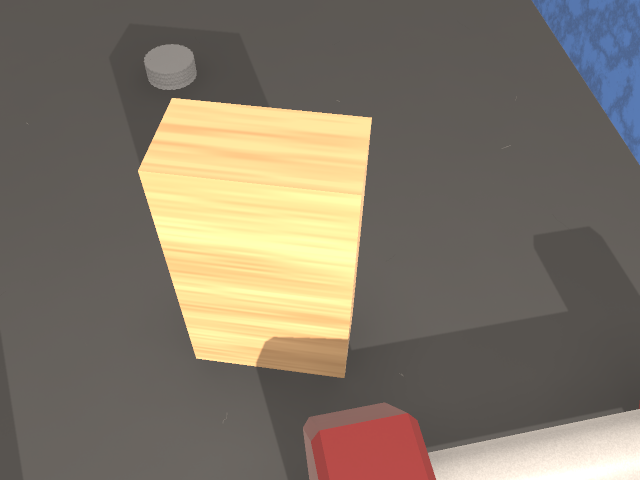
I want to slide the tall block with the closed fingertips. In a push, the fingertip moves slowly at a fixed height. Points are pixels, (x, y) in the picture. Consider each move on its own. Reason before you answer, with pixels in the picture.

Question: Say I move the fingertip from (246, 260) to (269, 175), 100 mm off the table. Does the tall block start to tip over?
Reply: Center of mass: (270, 257)
The push is 100 mm up, and the edge of the base is 17 mm past the center of mass.
Tipping takes table friction over about 0.2, and most tables have more.
Answer: Yes

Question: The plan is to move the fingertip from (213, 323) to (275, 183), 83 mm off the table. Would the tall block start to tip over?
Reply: Center of mass: (270, 257)
The push is 83 mm up, and the edge of the base is 18 mm past the center of mass.
Tipping takes table friction over about 0.2, and most tables have more.
Answer: Yes
